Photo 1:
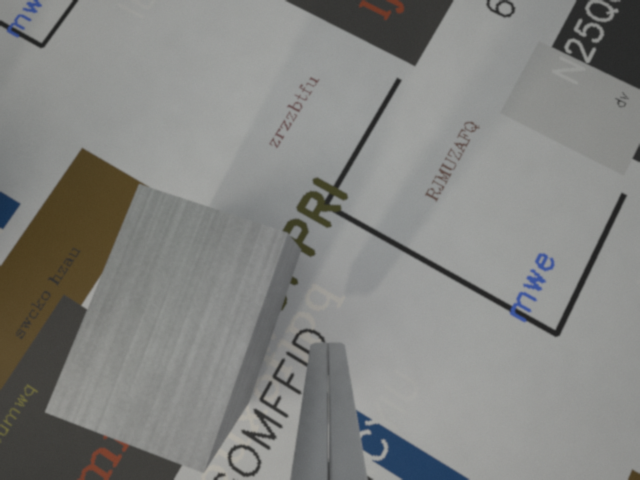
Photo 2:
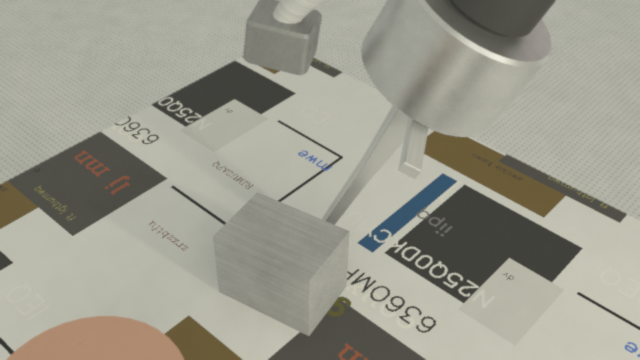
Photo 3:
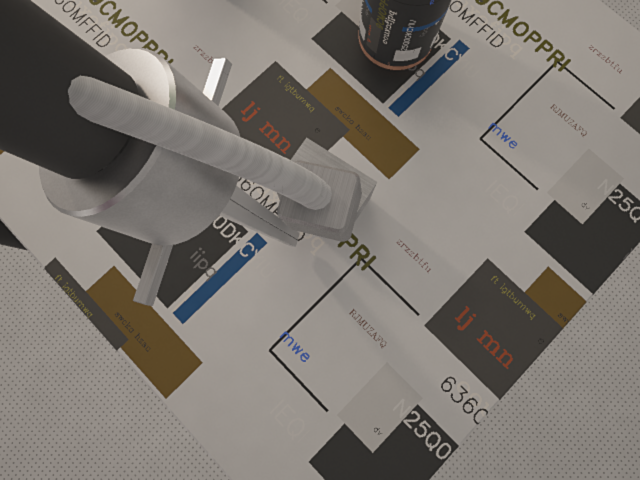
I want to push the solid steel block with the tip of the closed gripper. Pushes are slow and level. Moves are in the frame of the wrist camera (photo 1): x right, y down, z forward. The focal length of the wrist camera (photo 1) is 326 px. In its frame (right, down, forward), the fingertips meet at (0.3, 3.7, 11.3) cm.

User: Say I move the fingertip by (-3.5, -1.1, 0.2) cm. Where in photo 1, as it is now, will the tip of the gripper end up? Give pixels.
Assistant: (228, 313)

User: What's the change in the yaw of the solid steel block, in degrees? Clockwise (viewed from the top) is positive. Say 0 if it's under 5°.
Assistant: 0

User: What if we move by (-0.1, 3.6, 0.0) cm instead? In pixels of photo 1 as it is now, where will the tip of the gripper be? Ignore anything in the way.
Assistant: (325, 452)

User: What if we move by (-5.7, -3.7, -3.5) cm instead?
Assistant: (91, 240)

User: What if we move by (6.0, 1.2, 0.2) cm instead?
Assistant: (497, 379)
